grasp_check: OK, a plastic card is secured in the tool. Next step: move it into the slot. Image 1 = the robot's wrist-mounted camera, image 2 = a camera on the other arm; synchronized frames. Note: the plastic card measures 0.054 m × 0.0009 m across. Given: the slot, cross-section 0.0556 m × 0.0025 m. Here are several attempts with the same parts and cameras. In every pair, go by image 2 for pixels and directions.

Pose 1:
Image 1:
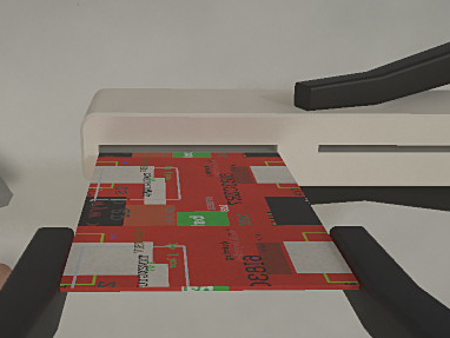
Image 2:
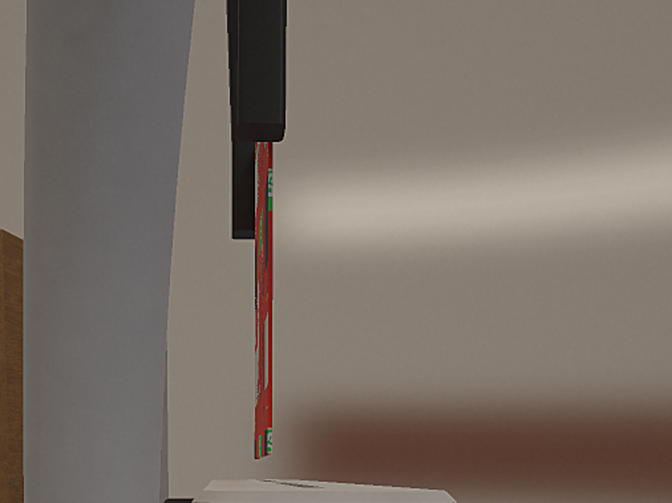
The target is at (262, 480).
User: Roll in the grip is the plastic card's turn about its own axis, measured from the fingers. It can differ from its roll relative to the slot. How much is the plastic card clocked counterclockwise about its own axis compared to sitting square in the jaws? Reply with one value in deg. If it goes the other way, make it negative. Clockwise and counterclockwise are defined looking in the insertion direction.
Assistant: 0
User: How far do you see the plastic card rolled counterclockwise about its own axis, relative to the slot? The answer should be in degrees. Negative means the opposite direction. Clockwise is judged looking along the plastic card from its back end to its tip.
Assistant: 0
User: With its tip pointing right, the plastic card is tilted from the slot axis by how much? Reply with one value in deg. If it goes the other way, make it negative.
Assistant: 0
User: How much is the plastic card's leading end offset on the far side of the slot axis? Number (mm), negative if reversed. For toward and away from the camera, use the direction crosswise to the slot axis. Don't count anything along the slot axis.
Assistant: 0
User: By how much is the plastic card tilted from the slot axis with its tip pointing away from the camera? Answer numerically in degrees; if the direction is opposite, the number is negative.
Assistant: 0
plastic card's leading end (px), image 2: (262, 457)

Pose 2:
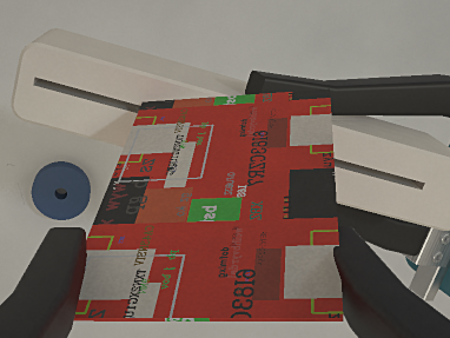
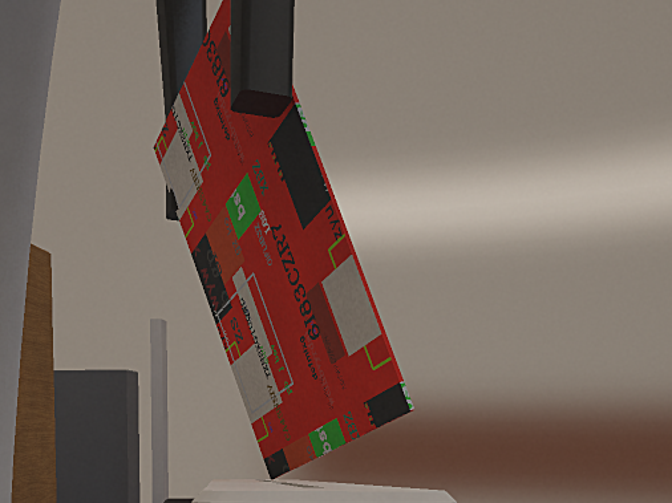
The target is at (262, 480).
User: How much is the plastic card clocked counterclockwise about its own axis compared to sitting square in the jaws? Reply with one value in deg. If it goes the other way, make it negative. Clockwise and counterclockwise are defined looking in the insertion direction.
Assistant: 10
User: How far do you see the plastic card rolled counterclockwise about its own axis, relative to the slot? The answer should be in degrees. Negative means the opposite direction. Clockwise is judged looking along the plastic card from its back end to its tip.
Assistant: 24
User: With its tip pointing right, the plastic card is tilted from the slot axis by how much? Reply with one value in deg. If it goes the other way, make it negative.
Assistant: 20
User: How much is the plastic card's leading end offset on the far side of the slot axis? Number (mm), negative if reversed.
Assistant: -27
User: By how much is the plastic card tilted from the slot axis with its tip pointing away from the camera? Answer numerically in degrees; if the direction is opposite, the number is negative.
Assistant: -4
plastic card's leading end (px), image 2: (331, 450)

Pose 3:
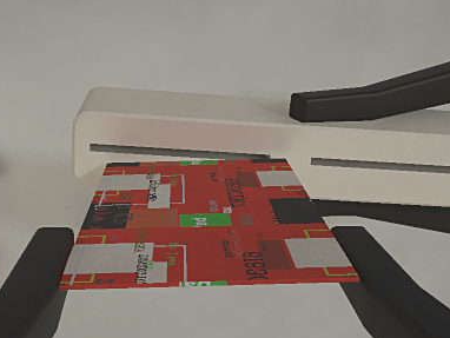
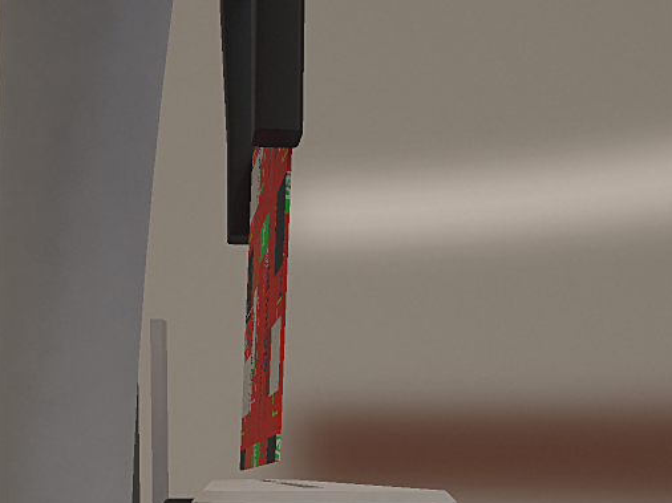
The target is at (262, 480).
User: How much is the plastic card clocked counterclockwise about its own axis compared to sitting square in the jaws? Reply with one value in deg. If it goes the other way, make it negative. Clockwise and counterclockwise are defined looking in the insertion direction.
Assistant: 2
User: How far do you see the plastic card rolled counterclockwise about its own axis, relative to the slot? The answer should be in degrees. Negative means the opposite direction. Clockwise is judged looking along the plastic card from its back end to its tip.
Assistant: 6
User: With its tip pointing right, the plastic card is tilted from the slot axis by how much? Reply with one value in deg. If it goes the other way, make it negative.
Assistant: -2
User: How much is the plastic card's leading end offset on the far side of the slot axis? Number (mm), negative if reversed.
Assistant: -5
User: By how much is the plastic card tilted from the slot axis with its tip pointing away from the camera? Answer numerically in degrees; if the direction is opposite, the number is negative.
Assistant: -2
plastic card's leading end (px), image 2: (256, 466)
